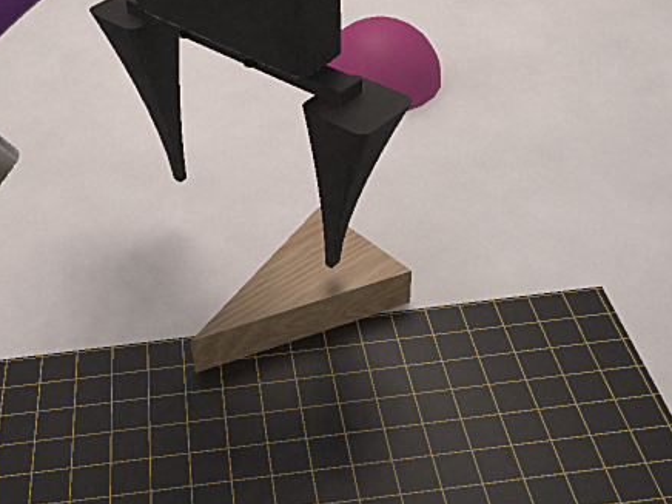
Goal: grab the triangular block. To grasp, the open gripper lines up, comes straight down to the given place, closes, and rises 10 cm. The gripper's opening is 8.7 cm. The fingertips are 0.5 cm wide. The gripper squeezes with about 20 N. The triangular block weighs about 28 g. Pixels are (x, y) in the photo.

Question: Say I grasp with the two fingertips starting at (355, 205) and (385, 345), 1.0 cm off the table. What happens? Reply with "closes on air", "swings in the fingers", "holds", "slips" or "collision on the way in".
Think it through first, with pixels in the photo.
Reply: Way in: clear.
The fingers overlap it by 0.8 cm from their tips.
They meet a corner or a slope.
That's too steep for friction to hold.
Answer: slips
